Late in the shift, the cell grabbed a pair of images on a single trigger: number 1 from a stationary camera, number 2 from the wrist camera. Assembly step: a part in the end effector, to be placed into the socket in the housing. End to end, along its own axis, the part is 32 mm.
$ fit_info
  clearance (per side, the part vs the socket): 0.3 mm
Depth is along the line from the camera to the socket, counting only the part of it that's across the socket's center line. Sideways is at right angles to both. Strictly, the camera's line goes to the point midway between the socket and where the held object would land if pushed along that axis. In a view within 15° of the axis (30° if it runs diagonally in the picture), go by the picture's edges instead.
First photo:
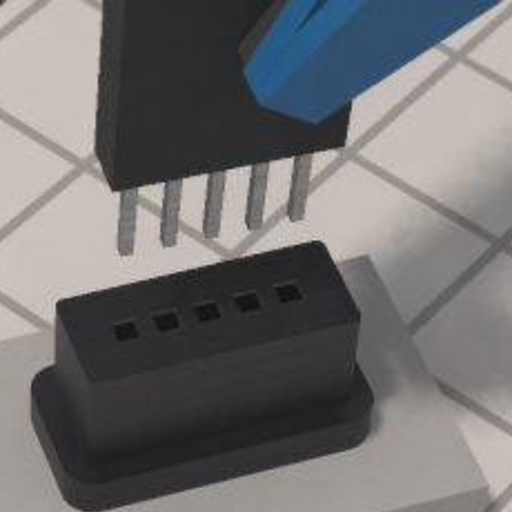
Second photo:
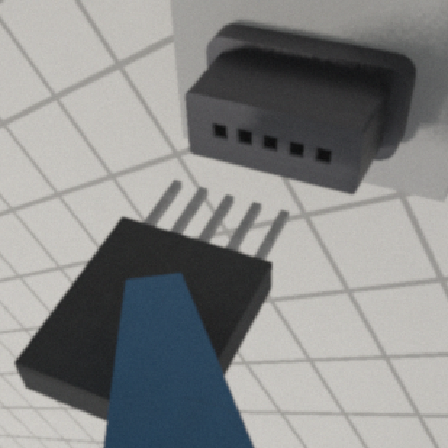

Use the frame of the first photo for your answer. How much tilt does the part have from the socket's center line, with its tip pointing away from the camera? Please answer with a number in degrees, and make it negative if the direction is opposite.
1.7
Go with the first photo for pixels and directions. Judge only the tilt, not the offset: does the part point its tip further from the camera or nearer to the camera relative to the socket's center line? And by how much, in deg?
further, 1.7°
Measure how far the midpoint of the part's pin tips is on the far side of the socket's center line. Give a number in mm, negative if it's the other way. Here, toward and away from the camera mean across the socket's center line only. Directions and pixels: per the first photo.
-1.3
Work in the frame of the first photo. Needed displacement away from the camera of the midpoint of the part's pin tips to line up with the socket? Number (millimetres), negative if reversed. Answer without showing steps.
1.3
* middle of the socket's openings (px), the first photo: (208, 310)
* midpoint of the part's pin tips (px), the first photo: (210, 233)
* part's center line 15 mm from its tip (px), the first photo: (225, 96)
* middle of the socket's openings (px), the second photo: (269, 143)
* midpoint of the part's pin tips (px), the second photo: (230, 198)
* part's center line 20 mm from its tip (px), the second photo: (152, 319)
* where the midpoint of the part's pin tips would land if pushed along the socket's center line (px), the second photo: (264, 149)
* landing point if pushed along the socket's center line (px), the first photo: (204, 321)
